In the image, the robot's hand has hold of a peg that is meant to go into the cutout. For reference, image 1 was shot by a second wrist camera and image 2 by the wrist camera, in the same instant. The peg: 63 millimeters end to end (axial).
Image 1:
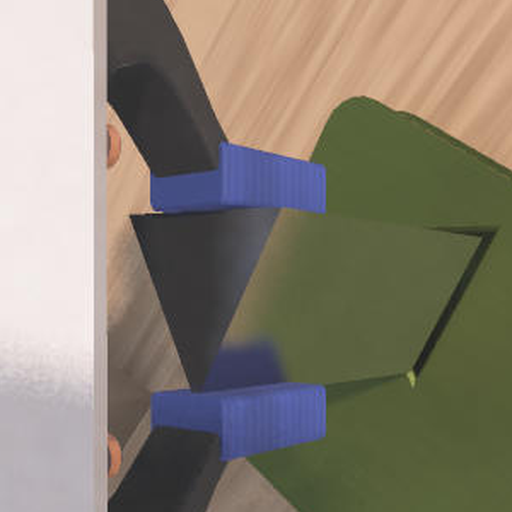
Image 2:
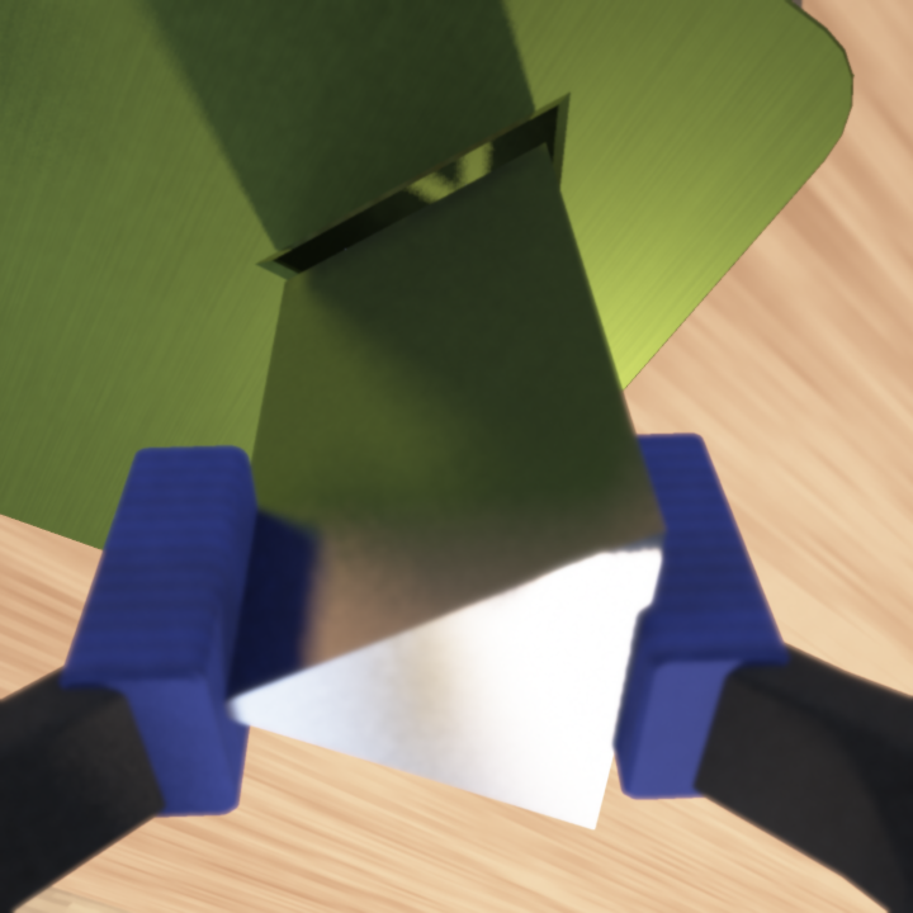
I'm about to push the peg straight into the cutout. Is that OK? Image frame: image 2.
Yes. It's lined up and straight, so slide it straight in.
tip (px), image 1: [412, 283]
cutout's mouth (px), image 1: [415, 281]
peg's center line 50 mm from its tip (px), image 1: [254, 277]
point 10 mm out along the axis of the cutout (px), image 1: [391, 280]
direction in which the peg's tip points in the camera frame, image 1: [0.55, -0.01, 0.84]
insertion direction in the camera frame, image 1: [0.55, 0.00, 0.84]
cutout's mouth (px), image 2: [453, 264]
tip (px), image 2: [450, 282]
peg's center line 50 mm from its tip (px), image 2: [475, 579]
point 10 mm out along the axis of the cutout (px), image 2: [457, 305]
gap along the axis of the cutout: 3 mm
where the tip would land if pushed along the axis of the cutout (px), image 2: [449, 271]
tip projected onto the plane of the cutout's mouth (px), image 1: [419, 283]
